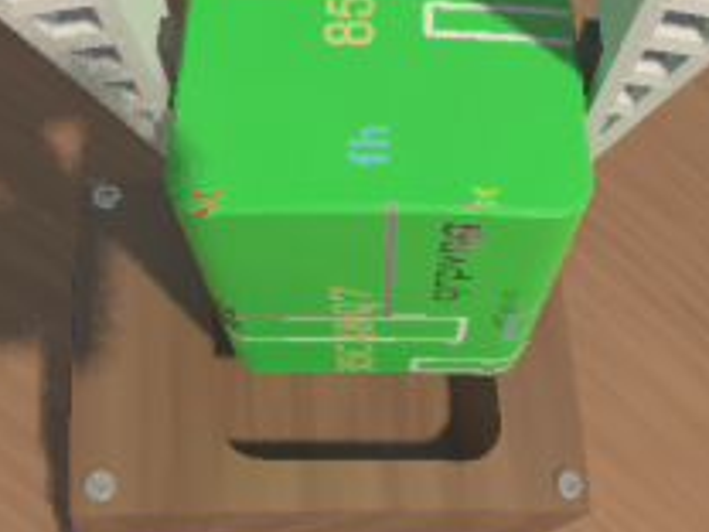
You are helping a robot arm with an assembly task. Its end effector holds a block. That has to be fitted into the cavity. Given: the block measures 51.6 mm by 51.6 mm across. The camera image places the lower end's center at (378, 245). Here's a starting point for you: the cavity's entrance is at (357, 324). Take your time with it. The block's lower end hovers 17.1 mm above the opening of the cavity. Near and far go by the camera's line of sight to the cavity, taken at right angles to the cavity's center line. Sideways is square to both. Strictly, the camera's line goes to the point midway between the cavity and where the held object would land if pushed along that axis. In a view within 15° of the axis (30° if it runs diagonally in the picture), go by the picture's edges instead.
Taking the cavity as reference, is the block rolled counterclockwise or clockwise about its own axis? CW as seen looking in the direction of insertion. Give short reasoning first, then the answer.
Across its lower end, its midline runs from (244, 247) to (512, 250)
Matched to the cavity, that would run from (244, 256) to (511, 241)
So it's rolled about 4° clockwise
Answer: clockwise
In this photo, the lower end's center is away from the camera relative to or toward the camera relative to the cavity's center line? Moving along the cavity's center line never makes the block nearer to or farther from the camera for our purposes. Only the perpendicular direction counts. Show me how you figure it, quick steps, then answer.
Lower end at (378, 245), cavity at (357, 324)
Gap along the axis ≈ 17.1 mm
Pushed straight in, it lands at (356, 287)
Its miss has a component of 32.3 px away from the camera
Scale that way ≈ 4.23 px/mm
Offset = 32.3 / 4.23 = 7.6 mm
Answer: away
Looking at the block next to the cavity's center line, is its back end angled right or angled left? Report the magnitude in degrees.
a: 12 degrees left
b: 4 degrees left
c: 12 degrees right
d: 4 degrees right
a
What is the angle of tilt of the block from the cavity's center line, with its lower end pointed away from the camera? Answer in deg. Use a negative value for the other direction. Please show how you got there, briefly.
Lower end at (378, 245)
50 mm back along its center line: (379, 86)
If it were straight, that would be at (473, 78)
The difference has a component of 41.6 px toward the camera
At about 4.89 px/mm, that's 41.6 / 4.89 = 8.5 mm
Its back end leans asin(8.5 / 50) = 10° that way, so its lower end points away from the camera
Answer: +10
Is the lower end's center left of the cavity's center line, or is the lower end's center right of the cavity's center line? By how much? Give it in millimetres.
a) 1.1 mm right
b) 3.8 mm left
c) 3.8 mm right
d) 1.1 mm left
b
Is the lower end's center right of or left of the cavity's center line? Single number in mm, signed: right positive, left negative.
-3.8
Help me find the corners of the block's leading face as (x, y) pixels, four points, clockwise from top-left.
(251, 140), (506, 142), (517, 372), (238, 369)
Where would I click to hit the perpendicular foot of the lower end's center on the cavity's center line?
(380, 285)
